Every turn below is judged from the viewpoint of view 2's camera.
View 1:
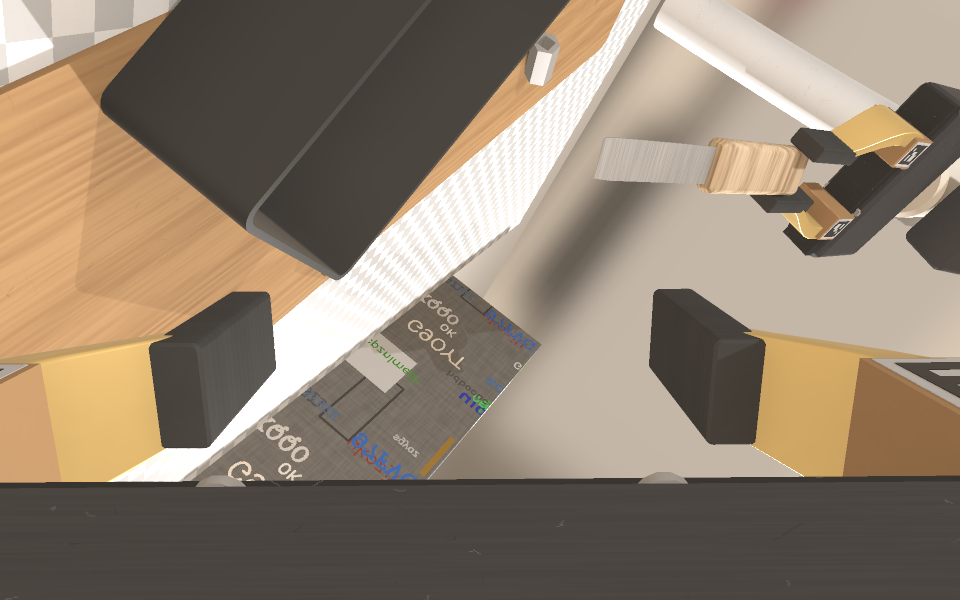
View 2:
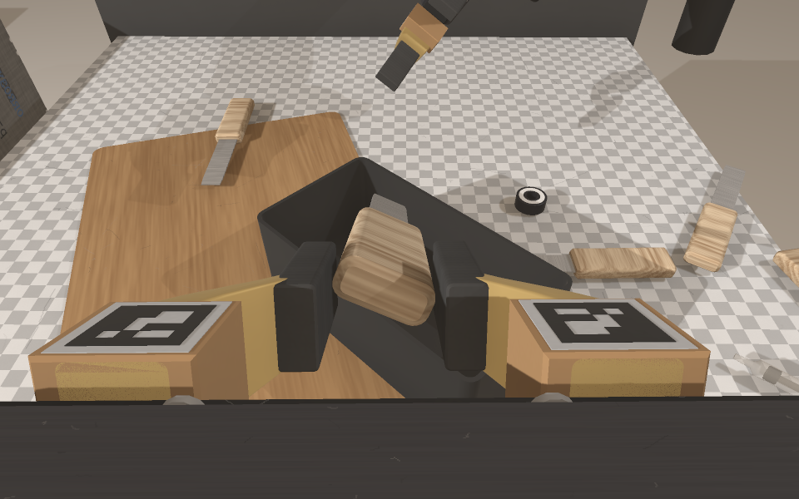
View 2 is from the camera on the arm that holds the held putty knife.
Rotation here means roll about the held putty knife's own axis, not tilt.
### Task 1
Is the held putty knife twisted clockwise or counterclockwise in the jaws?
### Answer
clockwise
